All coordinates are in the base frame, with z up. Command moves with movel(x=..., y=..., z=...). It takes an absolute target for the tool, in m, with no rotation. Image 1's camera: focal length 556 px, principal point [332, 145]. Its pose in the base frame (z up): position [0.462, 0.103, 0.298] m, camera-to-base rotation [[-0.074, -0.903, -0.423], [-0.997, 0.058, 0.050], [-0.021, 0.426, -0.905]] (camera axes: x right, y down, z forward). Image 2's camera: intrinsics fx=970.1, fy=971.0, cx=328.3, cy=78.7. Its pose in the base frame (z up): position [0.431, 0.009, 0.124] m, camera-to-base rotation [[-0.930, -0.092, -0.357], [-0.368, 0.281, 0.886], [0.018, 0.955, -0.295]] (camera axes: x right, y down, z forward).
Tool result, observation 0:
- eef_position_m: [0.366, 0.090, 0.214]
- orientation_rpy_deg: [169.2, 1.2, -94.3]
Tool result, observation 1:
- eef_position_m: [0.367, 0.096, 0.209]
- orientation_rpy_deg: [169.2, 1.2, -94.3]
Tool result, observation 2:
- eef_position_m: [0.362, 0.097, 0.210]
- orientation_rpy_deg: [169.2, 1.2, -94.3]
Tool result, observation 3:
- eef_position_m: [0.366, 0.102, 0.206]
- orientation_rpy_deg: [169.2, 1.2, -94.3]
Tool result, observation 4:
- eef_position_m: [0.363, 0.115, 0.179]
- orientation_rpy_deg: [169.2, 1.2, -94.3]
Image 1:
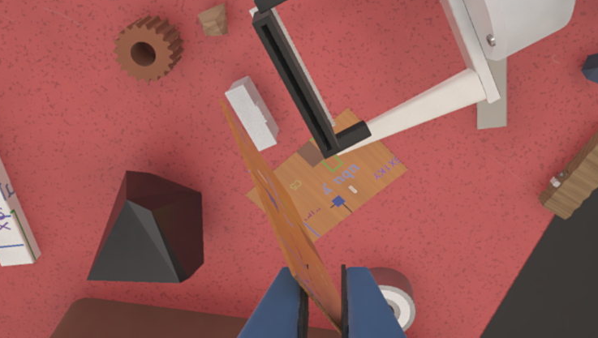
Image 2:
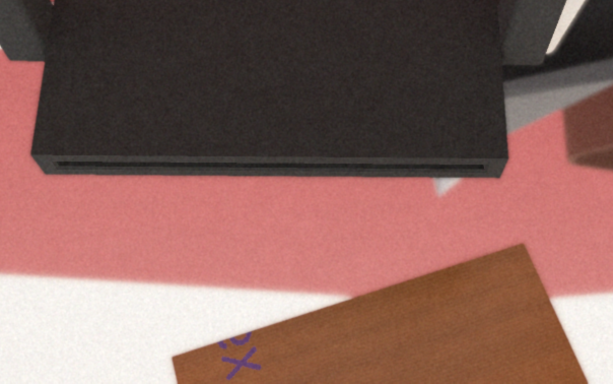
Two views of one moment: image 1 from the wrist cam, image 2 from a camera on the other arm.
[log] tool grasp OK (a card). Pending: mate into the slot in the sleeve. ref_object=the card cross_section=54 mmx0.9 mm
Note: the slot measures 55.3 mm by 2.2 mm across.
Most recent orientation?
[169.2, 1.2, -94.3]
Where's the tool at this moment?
[0.363, 0.115, 0.179]
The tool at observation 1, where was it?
[0.367, 0.096, 0.209]
